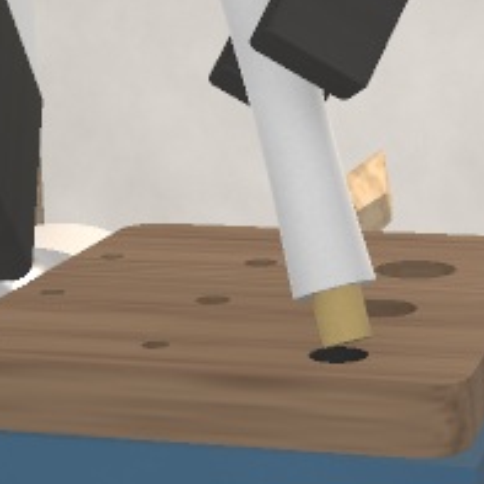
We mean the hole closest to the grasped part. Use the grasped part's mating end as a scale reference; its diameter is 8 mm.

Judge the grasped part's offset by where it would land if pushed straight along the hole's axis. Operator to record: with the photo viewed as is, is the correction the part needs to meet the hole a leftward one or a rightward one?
Leftward
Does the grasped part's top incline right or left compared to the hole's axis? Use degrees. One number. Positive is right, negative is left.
-13
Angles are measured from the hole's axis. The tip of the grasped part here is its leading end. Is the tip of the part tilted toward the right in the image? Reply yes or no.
yes
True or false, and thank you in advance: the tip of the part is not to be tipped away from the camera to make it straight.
False
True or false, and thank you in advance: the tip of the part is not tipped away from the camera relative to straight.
True
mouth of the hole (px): (338, 354)
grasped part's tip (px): (348, 342)
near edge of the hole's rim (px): (338, 362)
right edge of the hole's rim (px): (367, 354)
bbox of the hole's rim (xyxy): [309, 347, 367, 362]
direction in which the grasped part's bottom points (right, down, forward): [0.24, 0.97, -0.09]
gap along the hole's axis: 1.6 mm
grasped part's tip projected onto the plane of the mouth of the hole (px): (348, 351)
